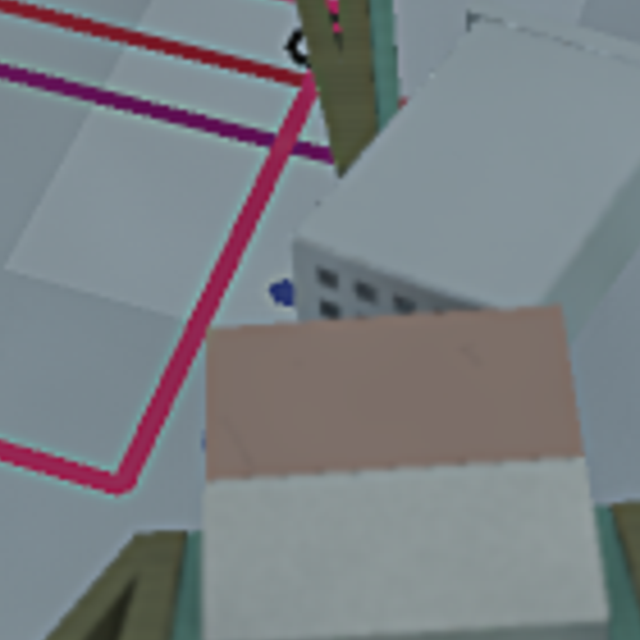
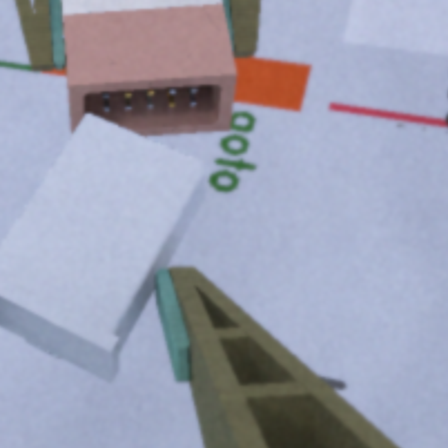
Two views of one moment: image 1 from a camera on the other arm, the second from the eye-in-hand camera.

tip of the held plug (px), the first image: [406, 323]
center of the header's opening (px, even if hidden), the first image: [388, 386]
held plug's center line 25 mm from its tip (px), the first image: [572, 109]
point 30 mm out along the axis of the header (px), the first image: [367, 88]
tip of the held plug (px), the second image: [146, 154]
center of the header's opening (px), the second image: [151, 108]
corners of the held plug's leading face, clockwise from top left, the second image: [85, 110], [209, 162], [206, 198], [87, 146]
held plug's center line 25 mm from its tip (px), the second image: [55, 305]
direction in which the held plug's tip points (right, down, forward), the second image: [0.51, -0.69, 0.52]
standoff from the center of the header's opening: 6.7 mm
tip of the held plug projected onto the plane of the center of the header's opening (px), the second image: [140, 114]
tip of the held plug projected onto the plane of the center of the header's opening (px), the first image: [411, 397]
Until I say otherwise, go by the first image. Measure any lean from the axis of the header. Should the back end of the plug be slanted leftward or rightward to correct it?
It should be slanted leftward.
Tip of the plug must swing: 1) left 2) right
2
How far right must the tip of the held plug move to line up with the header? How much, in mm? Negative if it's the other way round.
-1.4
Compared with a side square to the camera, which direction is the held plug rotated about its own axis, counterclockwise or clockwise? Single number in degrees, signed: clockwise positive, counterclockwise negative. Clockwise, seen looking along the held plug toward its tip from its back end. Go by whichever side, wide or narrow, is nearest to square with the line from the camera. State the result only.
28
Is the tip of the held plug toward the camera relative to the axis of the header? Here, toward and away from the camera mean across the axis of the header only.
no
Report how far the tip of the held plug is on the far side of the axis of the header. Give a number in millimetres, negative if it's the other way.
1.1
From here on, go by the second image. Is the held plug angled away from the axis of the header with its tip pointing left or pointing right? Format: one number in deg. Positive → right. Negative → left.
32
